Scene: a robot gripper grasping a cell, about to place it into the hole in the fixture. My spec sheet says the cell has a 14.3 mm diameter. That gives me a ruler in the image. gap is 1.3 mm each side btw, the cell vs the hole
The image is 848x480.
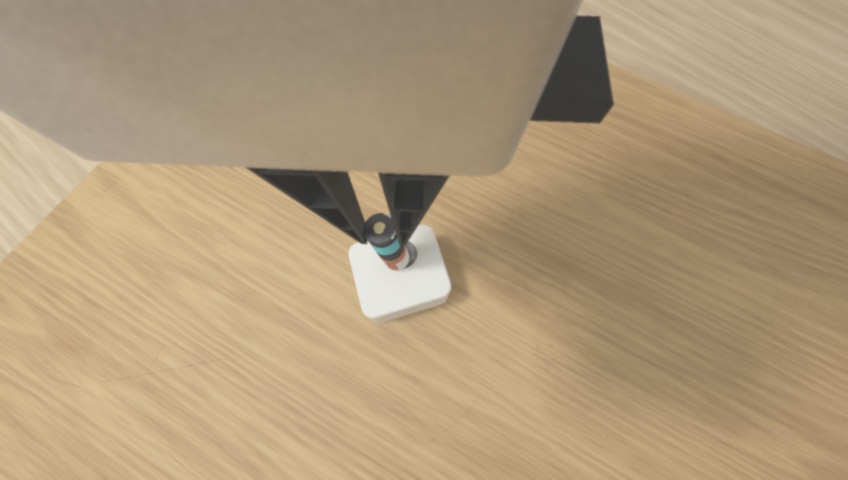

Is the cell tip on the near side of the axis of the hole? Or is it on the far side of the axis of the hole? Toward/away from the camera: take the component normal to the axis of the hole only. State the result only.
near side

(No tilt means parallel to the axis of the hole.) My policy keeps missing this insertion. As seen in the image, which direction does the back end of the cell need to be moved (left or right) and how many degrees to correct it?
Right, 4.0 degrees

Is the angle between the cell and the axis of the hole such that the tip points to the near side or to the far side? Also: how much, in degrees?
far side, 0.2°

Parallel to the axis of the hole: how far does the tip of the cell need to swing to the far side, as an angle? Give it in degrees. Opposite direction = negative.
-0.2

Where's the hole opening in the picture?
(402, 254)

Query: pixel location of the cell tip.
(396, 258)

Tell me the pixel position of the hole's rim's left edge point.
(388, 257)

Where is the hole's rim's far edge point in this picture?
(399, 240)

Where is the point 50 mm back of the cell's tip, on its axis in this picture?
(379, 228)

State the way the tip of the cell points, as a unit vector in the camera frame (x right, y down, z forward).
[0.05, 0.30, 0.95]

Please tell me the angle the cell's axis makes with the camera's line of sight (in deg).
16.7°

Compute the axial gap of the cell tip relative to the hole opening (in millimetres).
2.3 mm

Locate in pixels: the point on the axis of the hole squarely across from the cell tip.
(402, 252)

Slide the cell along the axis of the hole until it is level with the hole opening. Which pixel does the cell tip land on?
(396, 259)

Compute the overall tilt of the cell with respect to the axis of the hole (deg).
4.0°
